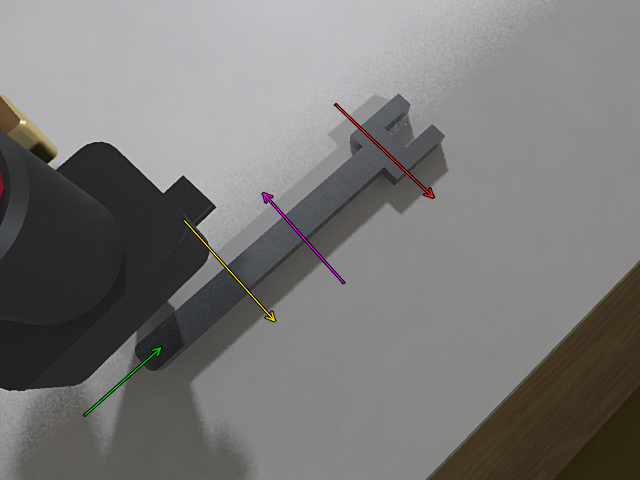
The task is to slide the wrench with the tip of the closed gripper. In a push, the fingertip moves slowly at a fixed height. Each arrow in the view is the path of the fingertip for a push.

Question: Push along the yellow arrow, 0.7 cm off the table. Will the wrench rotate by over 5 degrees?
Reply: Yes
